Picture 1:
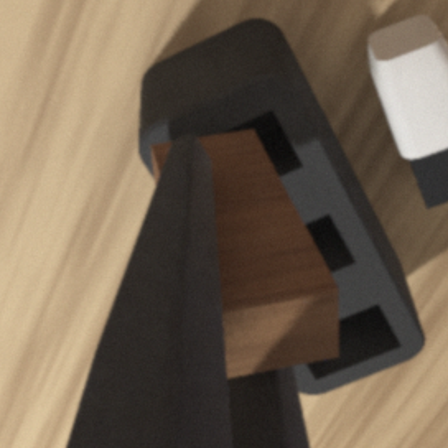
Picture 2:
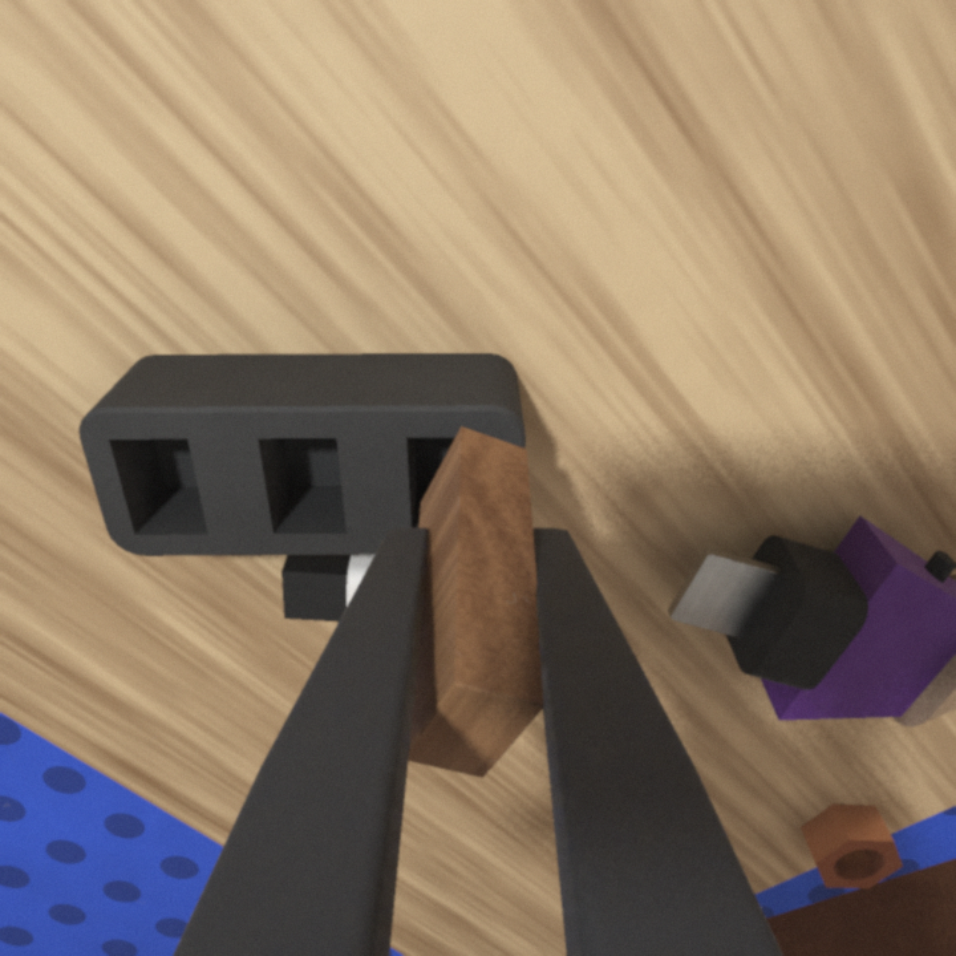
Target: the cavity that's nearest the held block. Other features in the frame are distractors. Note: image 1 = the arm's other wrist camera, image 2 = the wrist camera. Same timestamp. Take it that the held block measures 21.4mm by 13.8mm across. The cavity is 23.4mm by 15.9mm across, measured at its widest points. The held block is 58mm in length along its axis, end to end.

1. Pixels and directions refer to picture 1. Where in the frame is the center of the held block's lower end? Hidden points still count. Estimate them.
x=204, y=165
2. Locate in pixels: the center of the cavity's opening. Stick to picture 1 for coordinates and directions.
x=238, y=161
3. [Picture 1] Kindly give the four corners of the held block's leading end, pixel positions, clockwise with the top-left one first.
x=152, y=145, x=251, y=130, x=253, y=185, x=158, y=200
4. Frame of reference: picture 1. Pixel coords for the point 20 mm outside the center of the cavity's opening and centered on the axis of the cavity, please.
x=245, y=214
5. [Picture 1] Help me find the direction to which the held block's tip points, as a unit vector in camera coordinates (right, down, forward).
[-0.22, -0.49, 0.85]
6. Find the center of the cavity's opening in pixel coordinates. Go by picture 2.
x=446, y=486
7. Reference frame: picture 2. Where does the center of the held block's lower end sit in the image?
x=472, y=475
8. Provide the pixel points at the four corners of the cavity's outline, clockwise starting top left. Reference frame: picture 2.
x=406, y=437, x=484, y=437, x=484, y=532, x=411, y=533
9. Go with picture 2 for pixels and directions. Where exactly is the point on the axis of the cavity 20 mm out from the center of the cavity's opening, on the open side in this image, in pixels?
x=444, y=542
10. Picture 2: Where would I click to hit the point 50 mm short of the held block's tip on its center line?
x=470, y=687
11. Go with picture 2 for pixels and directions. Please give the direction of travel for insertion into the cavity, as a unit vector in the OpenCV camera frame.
[-0.01, -0.51, 0.86]
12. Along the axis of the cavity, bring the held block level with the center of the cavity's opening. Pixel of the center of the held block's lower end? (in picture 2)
x=472, y=463
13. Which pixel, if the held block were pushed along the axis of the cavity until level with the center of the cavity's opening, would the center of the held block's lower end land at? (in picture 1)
x=203, y=153
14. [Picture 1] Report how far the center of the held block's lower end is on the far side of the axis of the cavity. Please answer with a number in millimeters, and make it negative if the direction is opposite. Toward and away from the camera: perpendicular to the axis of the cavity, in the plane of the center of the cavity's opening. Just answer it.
-2.8
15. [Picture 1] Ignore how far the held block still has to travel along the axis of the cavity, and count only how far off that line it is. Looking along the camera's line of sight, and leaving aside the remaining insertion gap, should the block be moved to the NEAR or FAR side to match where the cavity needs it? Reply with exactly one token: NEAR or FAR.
FAR
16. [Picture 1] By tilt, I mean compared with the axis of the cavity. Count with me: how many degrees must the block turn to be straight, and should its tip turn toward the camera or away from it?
3 degrees, toward the camera.
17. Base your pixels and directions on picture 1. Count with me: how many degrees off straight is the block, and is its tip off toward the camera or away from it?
3 degrees, away from the camera.
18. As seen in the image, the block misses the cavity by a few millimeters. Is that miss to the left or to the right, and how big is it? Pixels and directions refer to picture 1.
To the left, 7.3 mm
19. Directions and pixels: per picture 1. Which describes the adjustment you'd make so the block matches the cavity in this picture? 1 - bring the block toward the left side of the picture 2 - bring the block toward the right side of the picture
2
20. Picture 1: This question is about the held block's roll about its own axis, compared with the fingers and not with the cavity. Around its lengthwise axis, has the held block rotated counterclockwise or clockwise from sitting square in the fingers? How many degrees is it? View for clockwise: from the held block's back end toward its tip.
clockwise, 24°
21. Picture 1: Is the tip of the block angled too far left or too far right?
Too far left
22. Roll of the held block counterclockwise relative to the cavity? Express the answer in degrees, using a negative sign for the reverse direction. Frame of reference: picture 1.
-24
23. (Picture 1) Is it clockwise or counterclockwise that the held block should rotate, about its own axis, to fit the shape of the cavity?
counterclockwise
